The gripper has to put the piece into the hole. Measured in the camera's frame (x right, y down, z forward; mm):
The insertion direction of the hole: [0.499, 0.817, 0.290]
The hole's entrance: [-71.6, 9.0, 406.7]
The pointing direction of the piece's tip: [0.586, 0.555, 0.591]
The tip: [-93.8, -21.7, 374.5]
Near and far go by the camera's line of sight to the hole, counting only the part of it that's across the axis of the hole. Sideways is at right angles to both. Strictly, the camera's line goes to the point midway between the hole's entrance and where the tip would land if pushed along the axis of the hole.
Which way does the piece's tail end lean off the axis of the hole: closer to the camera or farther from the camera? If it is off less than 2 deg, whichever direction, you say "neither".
closer
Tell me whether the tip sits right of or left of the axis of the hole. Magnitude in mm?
left, 6.3 mm
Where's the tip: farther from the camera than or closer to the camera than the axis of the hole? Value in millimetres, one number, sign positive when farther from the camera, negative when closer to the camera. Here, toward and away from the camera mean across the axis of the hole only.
-19.0
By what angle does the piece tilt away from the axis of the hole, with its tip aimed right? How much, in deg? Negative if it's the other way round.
+15.5
